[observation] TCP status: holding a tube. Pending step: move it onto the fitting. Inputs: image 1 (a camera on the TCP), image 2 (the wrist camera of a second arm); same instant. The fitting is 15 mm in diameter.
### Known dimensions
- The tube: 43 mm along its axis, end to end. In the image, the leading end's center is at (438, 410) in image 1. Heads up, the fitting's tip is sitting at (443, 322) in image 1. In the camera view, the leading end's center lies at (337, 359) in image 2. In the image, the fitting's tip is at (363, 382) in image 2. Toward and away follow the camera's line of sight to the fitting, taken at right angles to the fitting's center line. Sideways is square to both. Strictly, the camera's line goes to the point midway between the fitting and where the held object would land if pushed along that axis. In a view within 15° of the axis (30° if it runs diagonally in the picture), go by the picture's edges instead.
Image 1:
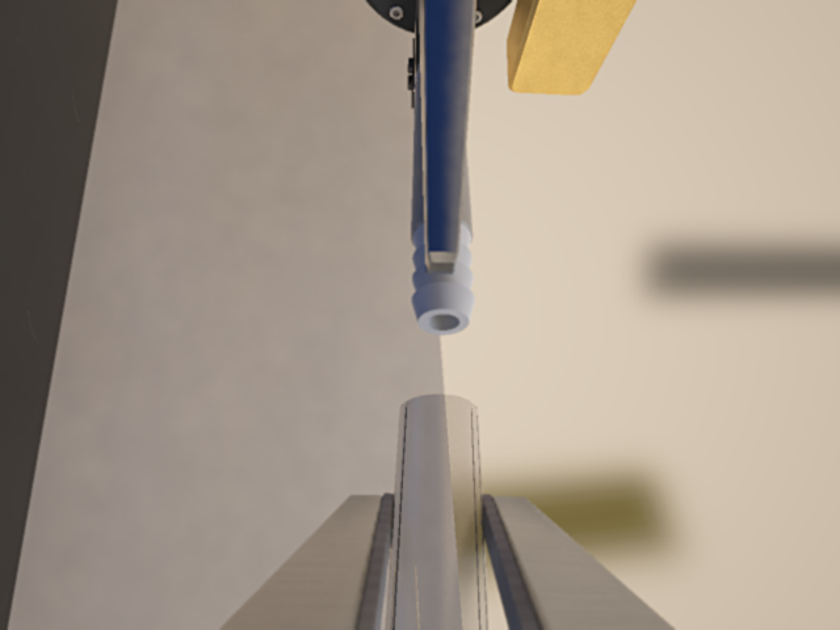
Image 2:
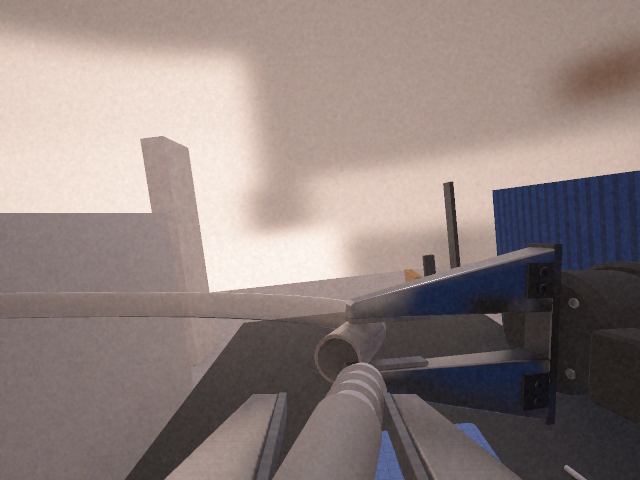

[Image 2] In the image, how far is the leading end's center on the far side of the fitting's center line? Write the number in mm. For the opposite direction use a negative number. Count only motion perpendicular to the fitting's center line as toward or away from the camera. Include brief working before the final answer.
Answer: Image 2: leading end at (337, 359), fitting at (363, 382)
Image 1: leading end at (438, 410), fitting at (443, 322)
Let g be the gap along the axis, d the offset away from image 2's camera, and s the offset to the right in image 2
s ≈ -10.5 mm
In image 2 it looks 2.9 mm out along the axis: 0.42 g - 0.9 d - 0.11 s = 2.9
In image 1 it looks 20.4 mm out along the axis: 0.86 g + 0.18 d - 0.47 s = 20.4
Solving: g = 16.8 mm, d = 5.9 mm
Answer: +5.9
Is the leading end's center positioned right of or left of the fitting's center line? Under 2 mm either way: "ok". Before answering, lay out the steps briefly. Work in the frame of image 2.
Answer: Leading end at (337, 359), fitting at (363, 382)
Gap along the axis ≈ 16.7 mm
Pushed straight on, it lands at (325, 378)
Its miss has a component of 35.9 px left
Scale that way ≈ 3.4 px/mm
Offset = 35.9 / 3.4 = 10.6 mm
Answer: Left
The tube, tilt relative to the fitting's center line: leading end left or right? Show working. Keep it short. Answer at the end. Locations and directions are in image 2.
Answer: Leading end at (337, 359)
30 mm back along its center line: (358, 338)
If it were straight, that would be at (353, 336)
The difference has a component of 6.1 px right
At about 2.31 px/mm, that's 6.1 / 2.31 = 2.6 mm
Its rear end leans asin(2.6 / 30) = 5° that way, so its leading end points left
Answer: Left
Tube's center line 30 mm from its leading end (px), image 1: (437, 558)
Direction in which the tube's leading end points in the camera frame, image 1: [0.03, -0.80, 0.60]
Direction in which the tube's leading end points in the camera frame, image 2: [-0.36, -0.03, -0.93]
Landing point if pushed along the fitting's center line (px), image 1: (437, 346)
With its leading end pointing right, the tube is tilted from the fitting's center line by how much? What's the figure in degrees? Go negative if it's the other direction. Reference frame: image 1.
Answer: +1
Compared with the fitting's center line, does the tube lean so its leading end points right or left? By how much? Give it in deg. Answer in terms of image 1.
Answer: Right, 1 deg
